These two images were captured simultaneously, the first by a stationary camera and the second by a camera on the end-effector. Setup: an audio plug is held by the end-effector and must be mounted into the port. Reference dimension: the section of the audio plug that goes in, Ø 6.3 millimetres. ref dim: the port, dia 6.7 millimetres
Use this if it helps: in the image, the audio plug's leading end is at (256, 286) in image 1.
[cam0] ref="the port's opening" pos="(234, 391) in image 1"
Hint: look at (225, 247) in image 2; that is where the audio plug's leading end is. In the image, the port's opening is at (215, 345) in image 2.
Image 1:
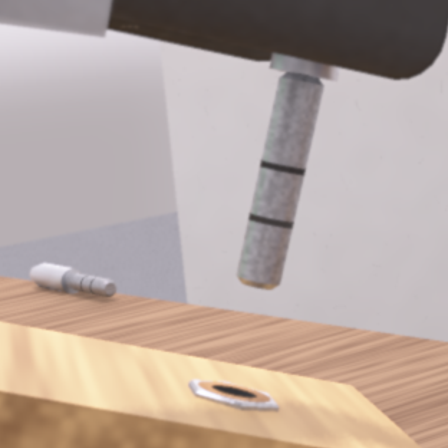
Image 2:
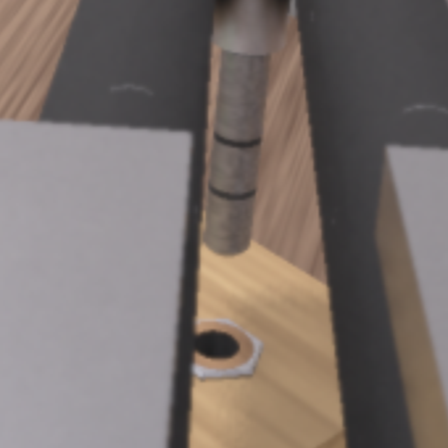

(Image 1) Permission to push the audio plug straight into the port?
Yes. It's lined up and straight, so slide it straight in.

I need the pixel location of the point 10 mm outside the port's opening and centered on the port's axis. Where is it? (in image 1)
(248, 324)

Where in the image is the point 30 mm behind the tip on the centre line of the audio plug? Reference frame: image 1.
(303, 74)

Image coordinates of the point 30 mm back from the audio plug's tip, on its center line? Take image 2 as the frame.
(247, 39)

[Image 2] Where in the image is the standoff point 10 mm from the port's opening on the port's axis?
(222, 282)

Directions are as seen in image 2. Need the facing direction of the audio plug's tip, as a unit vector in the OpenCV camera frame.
[-0.07, 0.94, 0.33]

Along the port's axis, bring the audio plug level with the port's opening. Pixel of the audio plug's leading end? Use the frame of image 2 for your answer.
(215, 345)

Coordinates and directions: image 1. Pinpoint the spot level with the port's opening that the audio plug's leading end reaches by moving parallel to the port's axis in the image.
(233, 391)
